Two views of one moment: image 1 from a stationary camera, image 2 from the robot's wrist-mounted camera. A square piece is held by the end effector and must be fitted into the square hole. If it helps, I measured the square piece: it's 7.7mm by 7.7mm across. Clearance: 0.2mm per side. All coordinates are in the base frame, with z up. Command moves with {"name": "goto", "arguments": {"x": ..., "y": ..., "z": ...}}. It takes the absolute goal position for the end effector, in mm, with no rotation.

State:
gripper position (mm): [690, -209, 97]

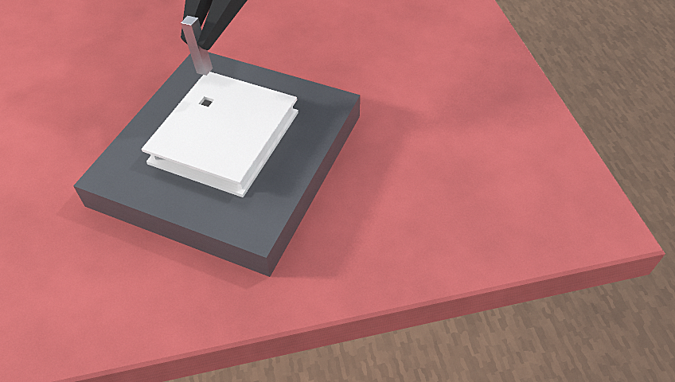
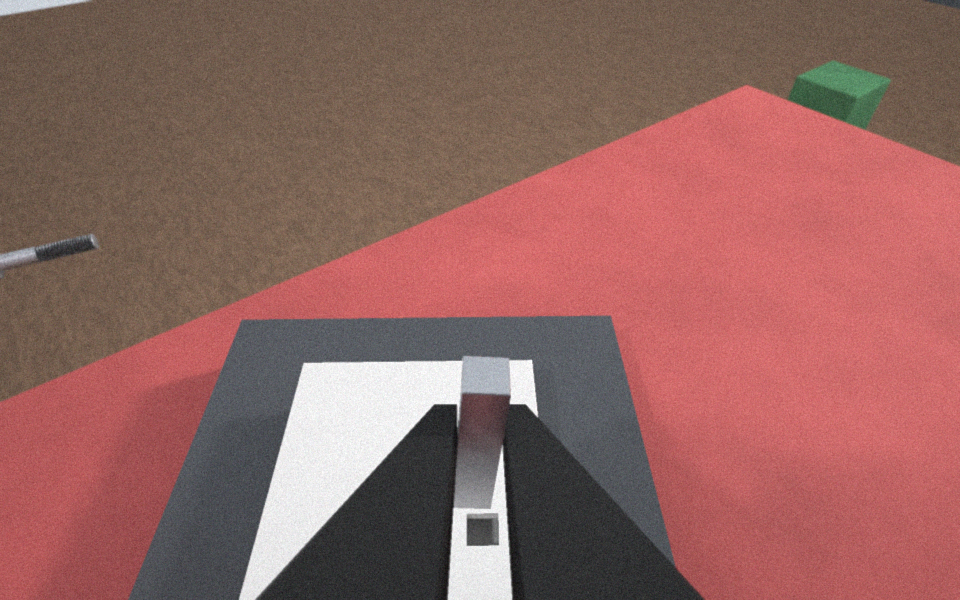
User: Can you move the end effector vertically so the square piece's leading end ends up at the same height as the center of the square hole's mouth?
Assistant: {"name": "goto", "arguments": {"x": 690, "y": -209, "z": 71}}
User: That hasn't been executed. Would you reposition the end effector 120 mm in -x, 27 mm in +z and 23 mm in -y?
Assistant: {"name": "goto", "arguments": {"x": 570, "y": -232, "z": 124}}
